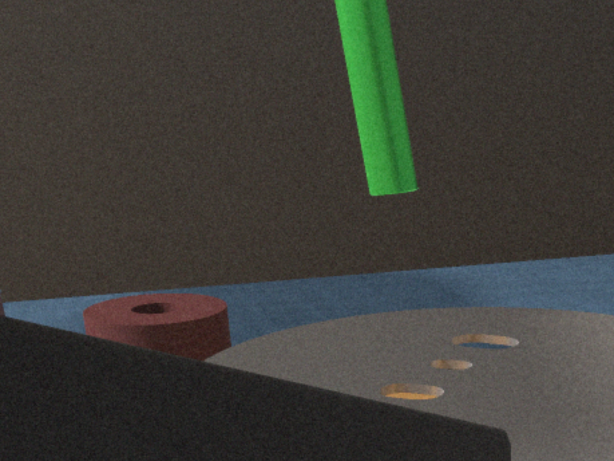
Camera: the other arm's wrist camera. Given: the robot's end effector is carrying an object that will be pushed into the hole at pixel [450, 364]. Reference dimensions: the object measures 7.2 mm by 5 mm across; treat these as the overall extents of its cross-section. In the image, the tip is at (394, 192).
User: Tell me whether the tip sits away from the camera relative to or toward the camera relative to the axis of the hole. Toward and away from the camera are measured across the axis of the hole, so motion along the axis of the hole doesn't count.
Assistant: toward
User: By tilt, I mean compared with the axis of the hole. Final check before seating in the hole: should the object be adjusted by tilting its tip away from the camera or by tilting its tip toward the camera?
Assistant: It should be adjusted by tilting its tip 4° away from the camera.
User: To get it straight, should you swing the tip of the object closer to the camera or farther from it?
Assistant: farther
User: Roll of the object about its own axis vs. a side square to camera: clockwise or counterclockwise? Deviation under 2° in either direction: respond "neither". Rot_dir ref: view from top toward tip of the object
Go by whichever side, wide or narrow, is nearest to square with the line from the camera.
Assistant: clockwise
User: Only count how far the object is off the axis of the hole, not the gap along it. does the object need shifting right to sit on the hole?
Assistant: yes
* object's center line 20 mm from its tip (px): (368, 45)
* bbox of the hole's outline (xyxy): [429, 359, 472, 369]
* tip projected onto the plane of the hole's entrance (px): (404, 396)
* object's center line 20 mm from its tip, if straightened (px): (386, 44)
